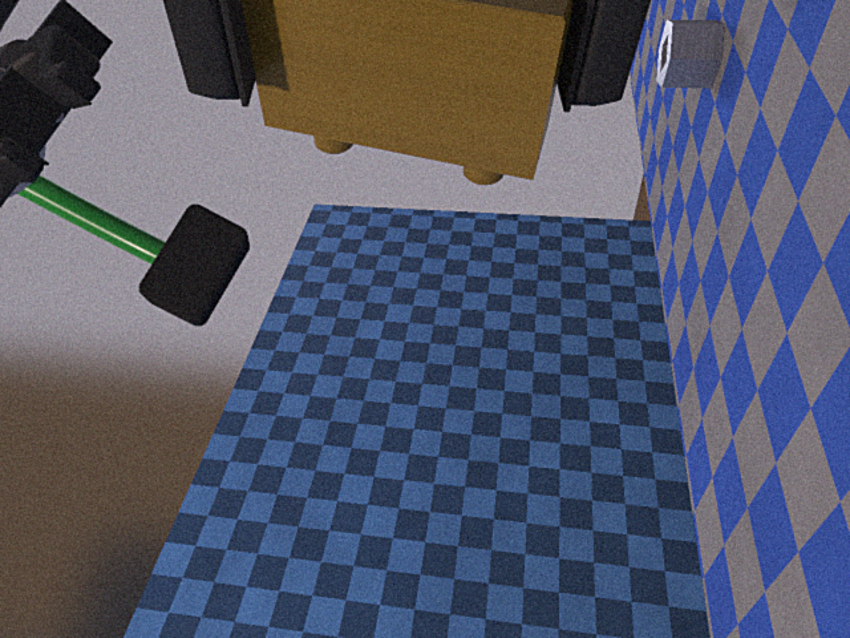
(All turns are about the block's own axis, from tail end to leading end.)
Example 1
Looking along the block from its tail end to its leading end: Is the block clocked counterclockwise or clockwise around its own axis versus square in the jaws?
Clockwise

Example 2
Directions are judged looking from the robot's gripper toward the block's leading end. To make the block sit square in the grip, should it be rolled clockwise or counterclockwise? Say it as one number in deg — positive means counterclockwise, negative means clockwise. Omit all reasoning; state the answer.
+16
